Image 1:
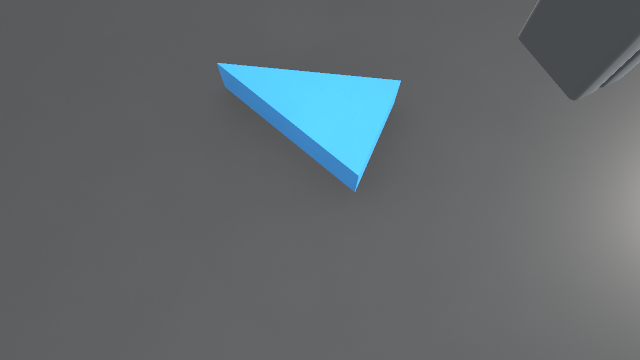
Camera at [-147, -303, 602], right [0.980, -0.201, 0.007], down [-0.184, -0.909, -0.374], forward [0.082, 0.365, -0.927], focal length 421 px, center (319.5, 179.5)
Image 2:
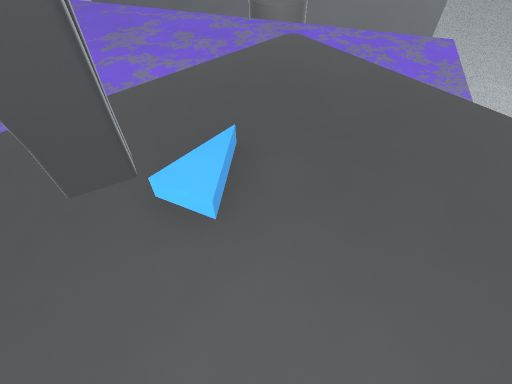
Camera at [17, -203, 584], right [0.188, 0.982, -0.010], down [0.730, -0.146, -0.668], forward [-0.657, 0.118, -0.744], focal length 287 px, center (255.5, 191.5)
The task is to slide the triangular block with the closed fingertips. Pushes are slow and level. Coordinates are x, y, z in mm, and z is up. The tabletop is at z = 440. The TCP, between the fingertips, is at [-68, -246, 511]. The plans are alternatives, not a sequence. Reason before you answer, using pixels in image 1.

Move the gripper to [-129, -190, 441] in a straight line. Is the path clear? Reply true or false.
Path of the gripper's tip: [568, 55] to [305, 79]
Height above the table: 71 mm to 1 mm
After 84 mm, a finger hits the triangular block at [344, 75].
Answer: false

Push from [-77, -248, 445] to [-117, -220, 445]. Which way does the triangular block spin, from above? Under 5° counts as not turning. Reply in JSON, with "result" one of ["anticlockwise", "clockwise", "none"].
Center of mass: [323, 115]
Path: [459, 171] to [349, 128]
Looking along the push, its line passes 1 mm right of the center of mass.
That leaves almost no lever to turn it.
Answer: {"result": "none"}

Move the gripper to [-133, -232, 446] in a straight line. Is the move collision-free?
Path of the gripper's tip: [568, 55] to [315, 160]
Height above the table: 71 mm to 6 mm
After 77 mm, a finger hits the triangular block at [334, 126].
Answer: No.

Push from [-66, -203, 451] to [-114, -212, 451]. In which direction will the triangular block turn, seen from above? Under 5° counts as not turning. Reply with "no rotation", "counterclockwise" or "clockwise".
Center of mass: [323, 115]
Path: [454, 65] to [350, 101]
The line of the push goes through the center of mass.
That leaves almost no lever to turn it.
Answer: no rotation

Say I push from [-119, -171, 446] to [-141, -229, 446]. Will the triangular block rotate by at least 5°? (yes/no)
Center of mass: [323, 115]
Path: [318, 36] to [295, 155]
Looking along the push, its line passes 9 mm right of the center of mass.
Pushing on the right turns it counterclockwise.
Answer: yes
